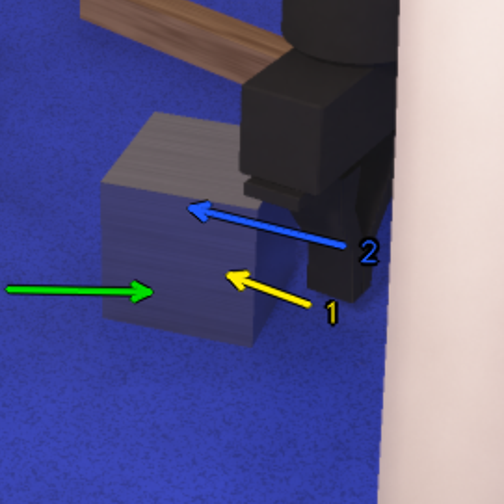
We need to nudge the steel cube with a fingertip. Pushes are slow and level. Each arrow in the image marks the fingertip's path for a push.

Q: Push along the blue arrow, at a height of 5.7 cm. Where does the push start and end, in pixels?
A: From (343, 245) to (192, 208)

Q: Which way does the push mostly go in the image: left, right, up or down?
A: left

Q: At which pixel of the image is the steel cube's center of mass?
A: (202, 226)

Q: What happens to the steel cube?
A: It slides, and turns clockwise by about 35° (seen from above).
